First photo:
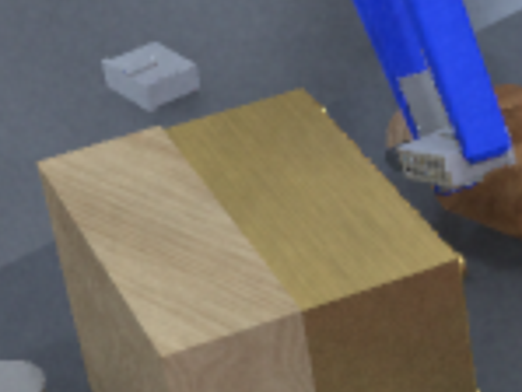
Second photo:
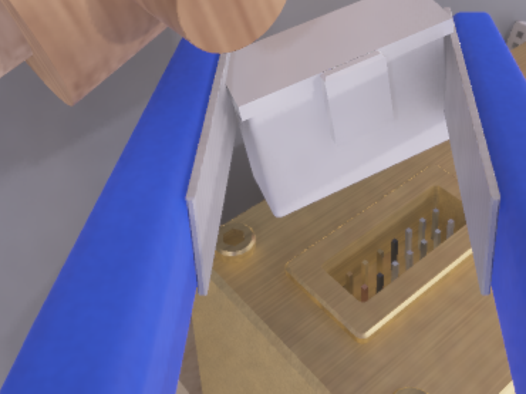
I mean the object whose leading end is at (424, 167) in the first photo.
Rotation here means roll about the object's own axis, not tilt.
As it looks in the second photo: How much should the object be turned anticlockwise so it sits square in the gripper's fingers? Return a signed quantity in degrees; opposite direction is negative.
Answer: -25
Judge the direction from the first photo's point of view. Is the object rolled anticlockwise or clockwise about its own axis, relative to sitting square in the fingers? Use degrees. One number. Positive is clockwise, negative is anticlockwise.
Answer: 25
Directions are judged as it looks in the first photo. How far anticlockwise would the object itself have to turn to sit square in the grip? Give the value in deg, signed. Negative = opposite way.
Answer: 25
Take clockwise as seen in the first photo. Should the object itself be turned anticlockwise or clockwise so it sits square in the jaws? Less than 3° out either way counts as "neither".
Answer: anticlockwise
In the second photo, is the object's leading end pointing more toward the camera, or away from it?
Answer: away
